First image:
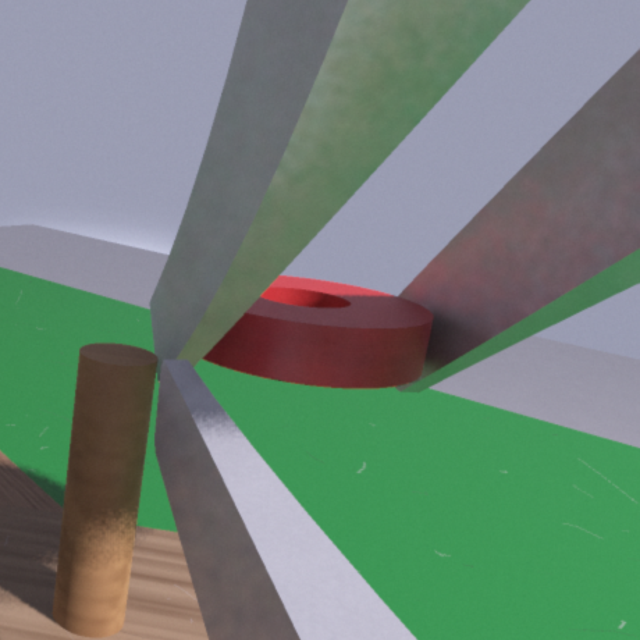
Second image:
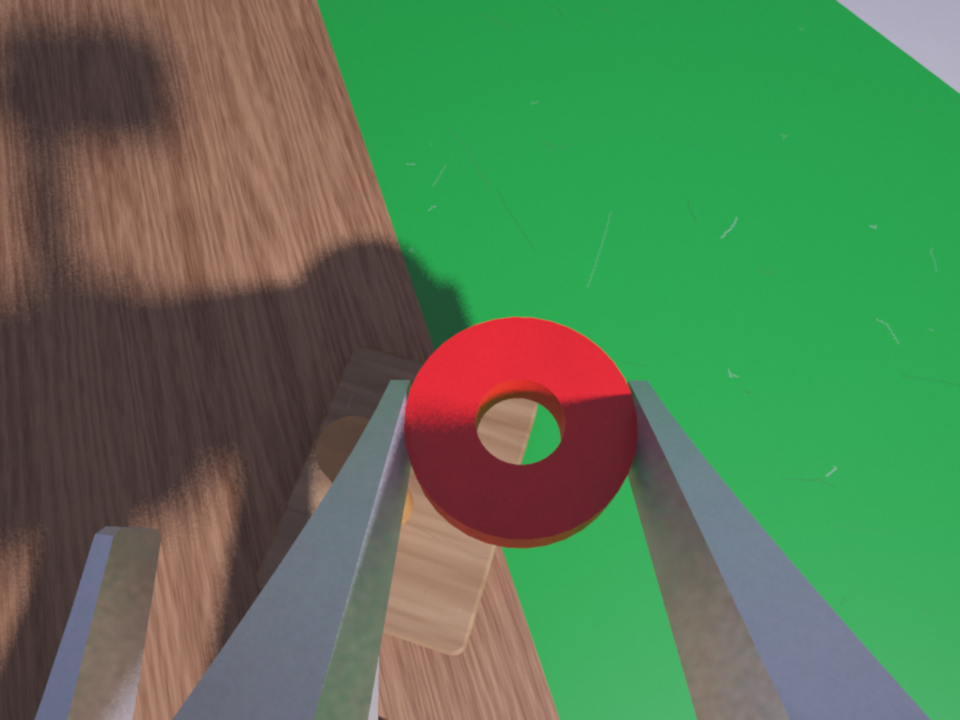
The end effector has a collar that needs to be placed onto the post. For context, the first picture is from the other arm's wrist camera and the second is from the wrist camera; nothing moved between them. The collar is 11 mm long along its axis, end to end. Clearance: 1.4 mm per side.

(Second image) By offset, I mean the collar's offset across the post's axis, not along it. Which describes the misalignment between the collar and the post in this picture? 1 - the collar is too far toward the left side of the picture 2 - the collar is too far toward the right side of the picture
2

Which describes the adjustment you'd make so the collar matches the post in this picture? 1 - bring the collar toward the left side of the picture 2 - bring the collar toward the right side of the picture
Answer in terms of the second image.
1

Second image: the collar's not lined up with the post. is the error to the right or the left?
to the right
